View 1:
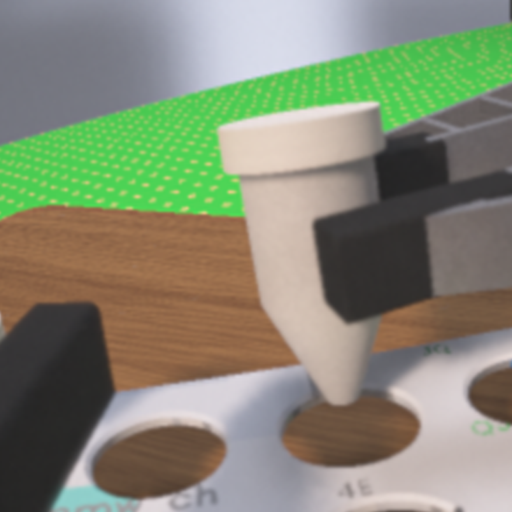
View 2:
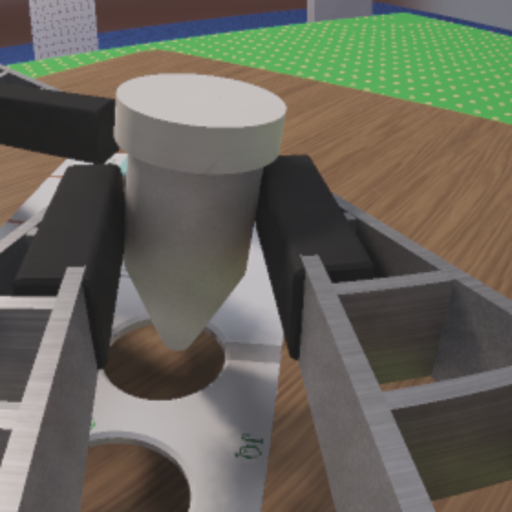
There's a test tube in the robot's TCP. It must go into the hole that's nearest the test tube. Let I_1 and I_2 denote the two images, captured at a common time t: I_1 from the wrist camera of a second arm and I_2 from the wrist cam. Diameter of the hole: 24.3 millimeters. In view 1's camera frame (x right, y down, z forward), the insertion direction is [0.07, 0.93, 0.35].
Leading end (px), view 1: (343, 398)
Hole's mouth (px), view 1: (350, 422)
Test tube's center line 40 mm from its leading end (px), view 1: (306, 168)
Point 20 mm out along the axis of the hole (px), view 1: (337, 318)
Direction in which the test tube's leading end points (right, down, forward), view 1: [0.13, 0.96, 0.23]
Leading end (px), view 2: (176, 341)
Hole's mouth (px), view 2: (162, 352)
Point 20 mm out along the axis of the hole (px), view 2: (154, 270)
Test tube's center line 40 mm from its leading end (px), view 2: (196, 149)
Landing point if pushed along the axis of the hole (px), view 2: (177, 353)
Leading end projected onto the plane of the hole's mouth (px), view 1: (345, 413)

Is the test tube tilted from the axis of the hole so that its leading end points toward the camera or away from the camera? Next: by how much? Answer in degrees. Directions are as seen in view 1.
Toward, 7°

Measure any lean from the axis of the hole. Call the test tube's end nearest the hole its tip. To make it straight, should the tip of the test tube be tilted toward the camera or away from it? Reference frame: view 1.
The tip should be tilted 7° away from the camera.

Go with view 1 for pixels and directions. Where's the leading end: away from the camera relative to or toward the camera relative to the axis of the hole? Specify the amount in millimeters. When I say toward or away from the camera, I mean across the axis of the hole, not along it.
Away, 2.8 mm

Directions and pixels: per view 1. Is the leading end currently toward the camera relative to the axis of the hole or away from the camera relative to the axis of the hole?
Away

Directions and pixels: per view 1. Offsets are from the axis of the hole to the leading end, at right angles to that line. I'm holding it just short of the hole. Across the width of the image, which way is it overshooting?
To the left.

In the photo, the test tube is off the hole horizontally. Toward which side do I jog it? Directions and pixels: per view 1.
The right side
